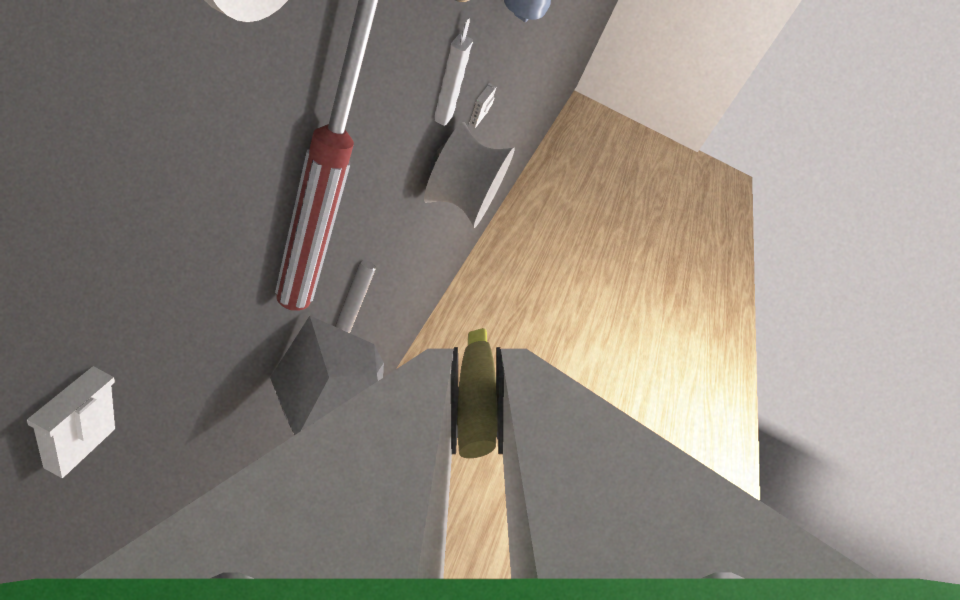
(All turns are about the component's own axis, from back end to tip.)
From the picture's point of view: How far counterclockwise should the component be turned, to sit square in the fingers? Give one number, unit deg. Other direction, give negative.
-16
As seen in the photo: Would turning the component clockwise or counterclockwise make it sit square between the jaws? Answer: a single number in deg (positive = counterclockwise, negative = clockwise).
-16
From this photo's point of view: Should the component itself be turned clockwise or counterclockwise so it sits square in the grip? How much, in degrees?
clockwise, 16 deg
